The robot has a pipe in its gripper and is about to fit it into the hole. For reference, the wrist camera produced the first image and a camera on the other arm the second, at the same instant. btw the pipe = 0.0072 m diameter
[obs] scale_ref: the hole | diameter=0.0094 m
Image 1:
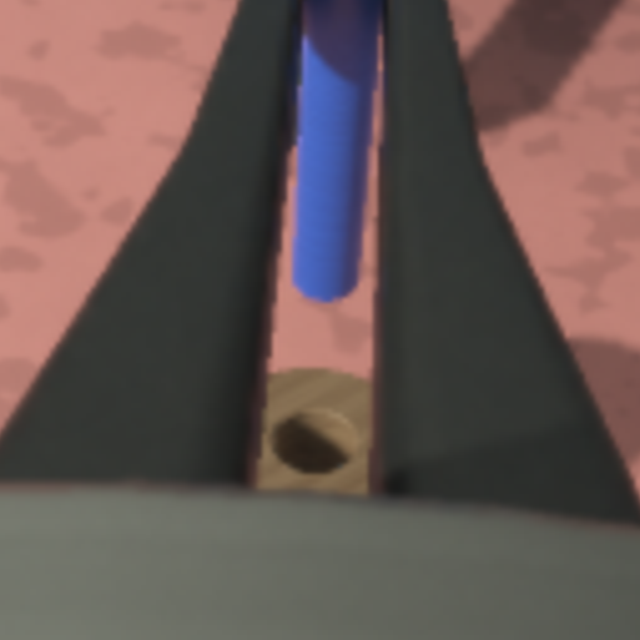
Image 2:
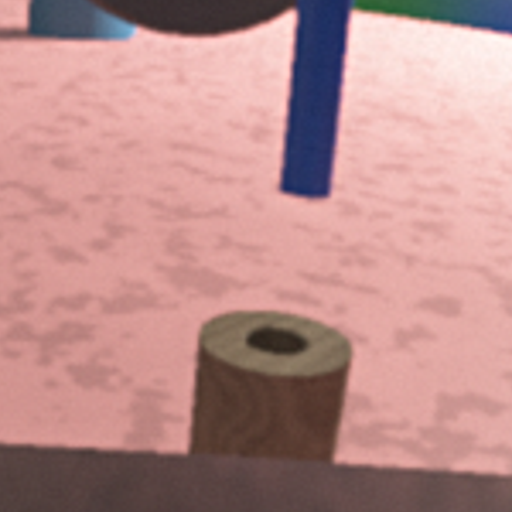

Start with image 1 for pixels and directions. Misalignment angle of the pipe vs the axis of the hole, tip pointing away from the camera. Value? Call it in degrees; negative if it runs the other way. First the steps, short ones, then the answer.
Tip at (325, 276)
30 mm back along its center line: (339, 77)
If it were straight, that would be at (339, 67)
The difference has a component of 9.5 px toward the camera
At about 6.42 px/mm, that's 9.5 / 6.42 = 1.5 mm
Its back end leans asin(1.5 / 30) = 3° that way, so its tip points away from the camera
Answer: 3
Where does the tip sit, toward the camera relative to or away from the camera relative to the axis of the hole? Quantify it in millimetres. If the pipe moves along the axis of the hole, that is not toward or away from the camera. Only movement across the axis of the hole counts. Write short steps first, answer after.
Image 1: tip at (325, 276), hole at (314, 440)
Image 2: tip at (304, 192), hole at (276, 340)
Let g be the gap along the axis, d the offset away from image 1's camera, and s the offset to the right in image 1
s ≈ 0.1 mm
In image 1 it looks 18.4 mm out along the axis: 0.61 g + 0.8 d = 18.4
In image 2 it looks 20.6 mm out along the axis: 0.92 g - 0.38 d - 0.13 s = 20.6
Solving: g = 24.3 mm, d = 4.5 mm
Answer: 4.5 mm away
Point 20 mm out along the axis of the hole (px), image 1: (321, 332)
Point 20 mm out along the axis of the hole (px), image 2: (292, 213)
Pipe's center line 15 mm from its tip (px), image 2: (316, 85)
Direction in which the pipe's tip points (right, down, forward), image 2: [-0.07, 0.86, 0.51]
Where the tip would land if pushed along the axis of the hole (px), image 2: (283, 353)
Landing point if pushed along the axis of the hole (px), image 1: (317, 411)
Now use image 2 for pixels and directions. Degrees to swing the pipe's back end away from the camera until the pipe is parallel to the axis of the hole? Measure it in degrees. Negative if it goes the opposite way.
-3
